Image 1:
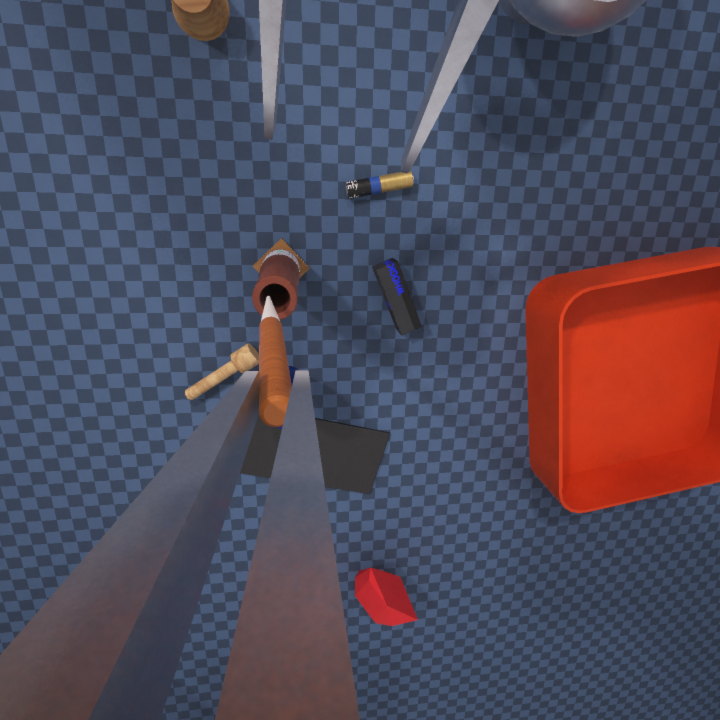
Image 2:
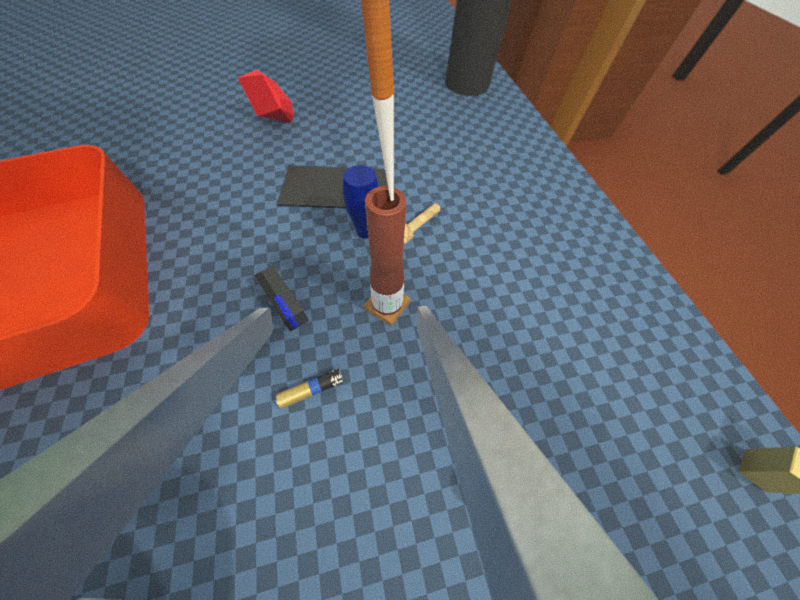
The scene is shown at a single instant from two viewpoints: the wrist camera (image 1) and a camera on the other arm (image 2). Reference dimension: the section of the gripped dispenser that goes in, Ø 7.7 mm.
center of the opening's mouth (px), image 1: x=274, y=298
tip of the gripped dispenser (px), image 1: x=268, y=297
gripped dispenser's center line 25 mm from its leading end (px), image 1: x=269, y=311
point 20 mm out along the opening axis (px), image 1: x=273, y=308
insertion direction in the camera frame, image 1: [-0.13, -0.33, 0.93]
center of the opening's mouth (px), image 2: x=385, y=199
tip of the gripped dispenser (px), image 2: x=391, y=199
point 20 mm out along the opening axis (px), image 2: x=385, y=164
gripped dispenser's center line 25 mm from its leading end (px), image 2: x=387, y=153
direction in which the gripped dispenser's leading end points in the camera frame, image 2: [0.04, 0.50, 0.87]
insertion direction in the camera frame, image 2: [-0.03, 0.49, 0.87]
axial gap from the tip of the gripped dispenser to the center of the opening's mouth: 0 mm
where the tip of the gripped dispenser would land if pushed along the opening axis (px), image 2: x=391, y=199
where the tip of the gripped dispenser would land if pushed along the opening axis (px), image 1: x=268, y=297
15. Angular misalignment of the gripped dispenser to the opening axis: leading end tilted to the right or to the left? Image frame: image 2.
right
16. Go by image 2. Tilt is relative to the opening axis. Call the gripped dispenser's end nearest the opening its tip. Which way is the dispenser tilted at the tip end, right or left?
Right
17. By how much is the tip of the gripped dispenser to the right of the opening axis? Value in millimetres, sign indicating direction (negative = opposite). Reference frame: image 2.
3
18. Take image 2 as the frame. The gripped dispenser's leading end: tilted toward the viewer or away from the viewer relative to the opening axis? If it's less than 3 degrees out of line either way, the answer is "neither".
neither
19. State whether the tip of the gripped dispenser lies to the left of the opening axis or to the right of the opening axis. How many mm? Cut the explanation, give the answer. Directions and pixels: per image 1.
3 mm left
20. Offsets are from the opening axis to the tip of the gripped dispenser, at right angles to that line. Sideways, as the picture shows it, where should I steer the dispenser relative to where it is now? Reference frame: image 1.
Further right
